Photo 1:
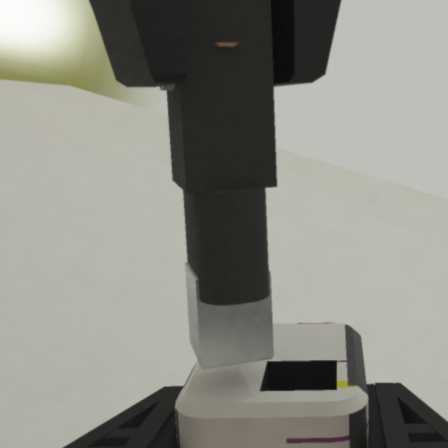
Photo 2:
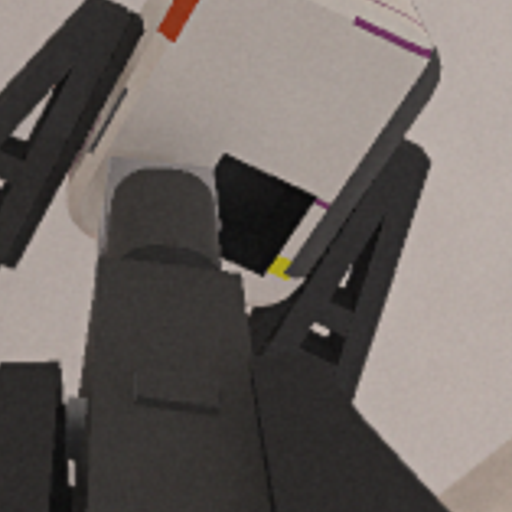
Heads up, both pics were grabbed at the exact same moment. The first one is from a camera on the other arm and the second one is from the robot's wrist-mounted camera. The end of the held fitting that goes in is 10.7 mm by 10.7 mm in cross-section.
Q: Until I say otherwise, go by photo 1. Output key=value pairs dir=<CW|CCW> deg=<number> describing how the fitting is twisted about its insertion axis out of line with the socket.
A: dir=CCW deg=20
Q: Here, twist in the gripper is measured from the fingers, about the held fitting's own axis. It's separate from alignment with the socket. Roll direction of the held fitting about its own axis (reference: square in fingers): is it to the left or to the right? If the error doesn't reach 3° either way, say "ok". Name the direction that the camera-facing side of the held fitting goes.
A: Left
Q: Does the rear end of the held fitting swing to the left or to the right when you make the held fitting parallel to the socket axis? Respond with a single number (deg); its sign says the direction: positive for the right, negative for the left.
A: 0
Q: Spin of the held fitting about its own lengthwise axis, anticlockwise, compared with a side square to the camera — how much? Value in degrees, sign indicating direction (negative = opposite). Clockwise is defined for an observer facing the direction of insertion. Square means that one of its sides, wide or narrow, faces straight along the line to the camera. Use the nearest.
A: 10
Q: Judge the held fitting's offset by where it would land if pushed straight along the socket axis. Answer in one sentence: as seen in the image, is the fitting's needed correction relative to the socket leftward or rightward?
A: Its needed correction is rightward.
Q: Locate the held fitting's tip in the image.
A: (230, 351)
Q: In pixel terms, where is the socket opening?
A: (300, 374)
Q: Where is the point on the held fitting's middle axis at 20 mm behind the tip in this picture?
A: (224, 222)
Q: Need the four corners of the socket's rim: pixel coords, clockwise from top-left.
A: (267, 361), (336, 360), (337, 390), (259, 391)
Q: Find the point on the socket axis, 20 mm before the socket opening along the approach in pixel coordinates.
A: (296, 248)
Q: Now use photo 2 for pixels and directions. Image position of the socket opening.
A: (244, 216)
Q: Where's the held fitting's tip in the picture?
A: (153, 205)
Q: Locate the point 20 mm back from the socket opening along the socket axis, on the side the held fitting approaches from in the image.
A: (258, 313)
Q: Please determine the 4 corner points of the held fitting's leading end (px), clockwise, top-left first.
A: (111, 156), (210, 167), (194, 252), (99, 241)
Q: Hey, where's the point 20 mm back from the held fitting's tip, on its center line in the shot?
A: (156, 303)
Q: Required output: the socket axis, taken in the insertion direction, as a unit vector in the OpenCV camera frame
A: [0.14, -0.48, 0.86]
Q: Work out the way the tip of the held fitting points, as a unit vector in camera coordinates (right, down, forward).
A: [0.14, -0.48, 0.86]
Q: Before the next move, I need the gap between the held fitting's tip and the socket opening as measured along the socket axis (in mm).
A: 4.4
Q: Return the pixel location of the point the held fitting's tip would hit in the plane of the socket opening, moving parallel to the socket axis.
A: (152, 186)
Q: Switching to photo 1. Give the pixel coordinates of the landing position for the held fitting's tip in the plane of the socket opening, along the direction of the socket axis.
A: (232, 379)
